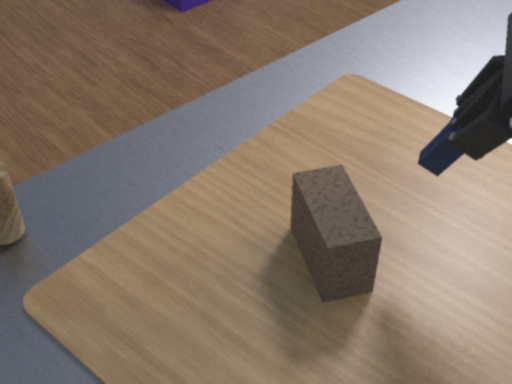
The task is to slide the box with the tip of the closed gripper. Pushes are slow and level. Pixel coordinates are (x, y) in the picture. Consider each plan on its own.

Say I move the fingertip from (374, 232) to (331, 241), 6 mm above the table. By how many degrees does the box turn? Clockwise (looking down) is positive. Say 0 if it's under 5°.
-11

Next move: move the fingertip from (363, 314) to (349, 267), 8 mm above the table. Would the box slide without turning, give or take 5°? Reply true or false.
false

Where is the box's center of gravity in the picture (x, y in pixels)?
(332, 231)
